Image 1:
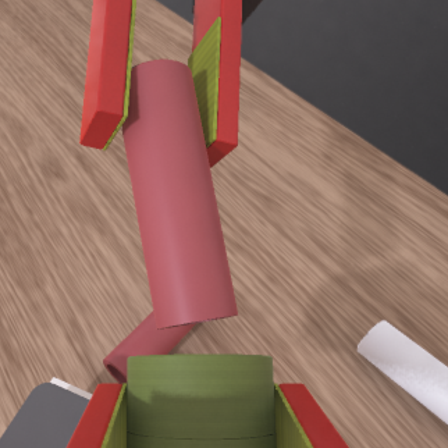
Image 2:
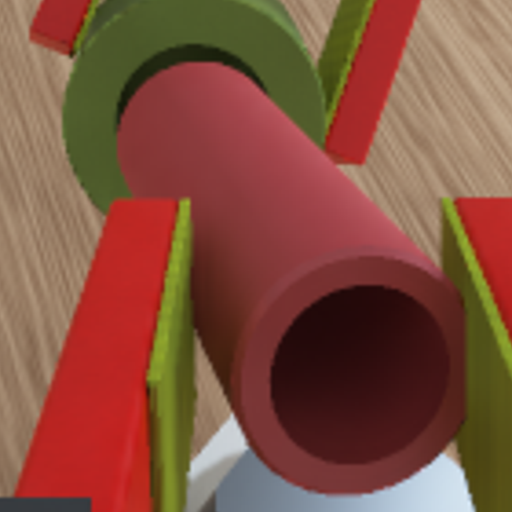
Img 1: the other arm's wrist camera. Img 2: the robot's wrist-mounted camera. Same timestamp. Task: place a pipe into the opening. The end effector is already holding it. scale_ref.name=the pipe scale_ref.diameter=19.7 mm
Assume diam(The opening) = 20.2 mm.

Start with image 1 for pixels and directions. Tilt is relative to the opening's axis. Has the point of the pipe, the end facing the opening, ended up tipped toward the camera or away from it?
Away from it
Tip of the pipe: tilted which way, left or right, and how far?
9° to the right
